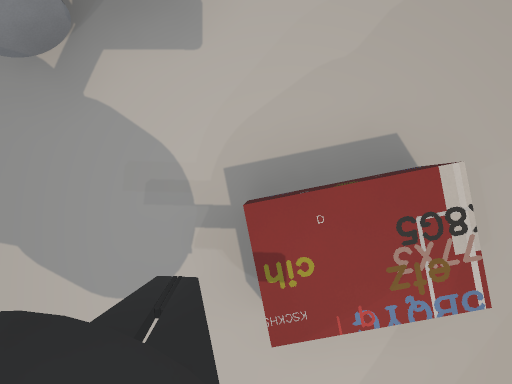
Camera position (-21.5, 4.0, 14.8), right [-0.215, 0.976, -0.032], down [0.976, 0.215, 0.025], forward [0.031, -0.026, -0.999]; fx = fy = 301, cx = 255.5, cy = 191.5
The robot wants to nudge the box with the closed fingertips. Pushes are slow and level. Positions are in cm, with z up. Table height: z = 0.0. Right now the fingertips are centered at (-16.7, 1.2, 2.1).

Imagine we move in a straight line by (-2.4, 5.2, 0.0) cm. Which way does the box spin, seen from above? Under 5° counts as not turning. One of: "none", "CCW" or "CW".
none
